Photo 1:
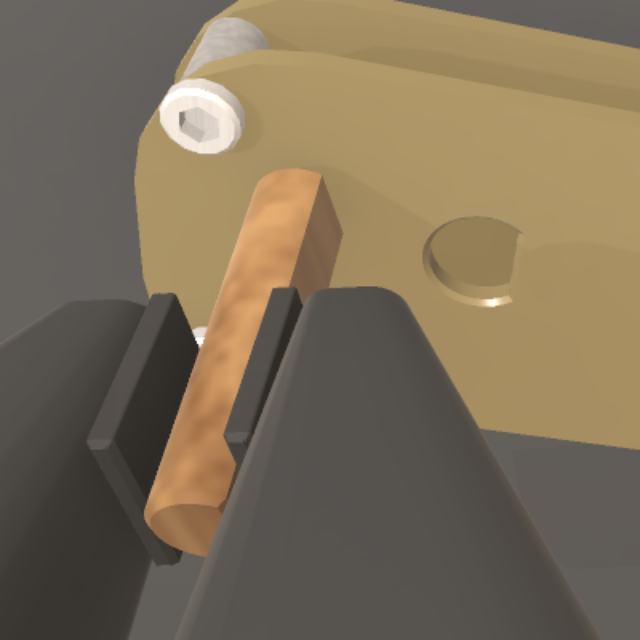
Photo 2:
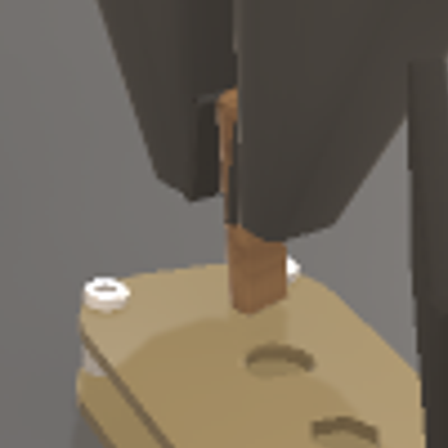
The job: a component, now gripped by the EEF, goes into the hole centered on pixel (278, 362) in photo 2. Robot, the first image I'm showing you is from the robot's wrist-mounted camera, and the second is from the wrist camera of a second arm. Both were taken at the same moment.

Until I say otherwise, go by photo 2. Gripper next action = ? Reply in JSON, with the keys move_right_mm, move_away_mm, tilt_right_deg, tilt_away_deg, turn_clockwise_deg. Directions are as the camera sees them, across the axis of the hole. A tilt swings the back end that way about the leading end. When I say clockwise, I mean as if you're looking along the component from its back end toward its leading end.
{"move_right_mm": 3.2, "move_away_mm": -14.2, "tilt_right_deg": 7, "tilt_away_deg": 3, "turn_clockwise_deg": 16}
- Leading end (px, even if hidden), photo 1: (306, 200)
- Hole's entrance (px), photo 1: (480, 262)
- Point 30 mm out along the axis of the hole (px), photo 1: (439, 555)
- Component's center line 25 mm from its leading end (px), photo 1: (225, 468)
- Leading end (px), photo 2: (259, 302)
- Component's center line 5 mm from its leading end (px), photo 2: (257, 269)
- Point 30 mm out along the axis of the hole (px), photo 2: (300, 142)
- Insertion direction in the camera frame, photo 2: [-0.10, 0.90, 0.41]
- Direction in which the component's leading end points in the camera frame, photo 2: [0.03, 0.89, 0.46]
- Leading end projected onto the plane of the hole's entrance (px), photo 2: (258, 307)
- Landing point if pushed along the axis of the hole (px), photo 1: (308, 196)

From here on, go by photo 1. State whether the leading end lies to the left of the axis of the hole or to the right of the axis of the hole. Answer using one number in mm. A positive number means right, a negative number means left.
-14.4

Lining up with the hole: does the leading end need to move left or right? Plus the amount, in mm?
Right, 14.4 mm
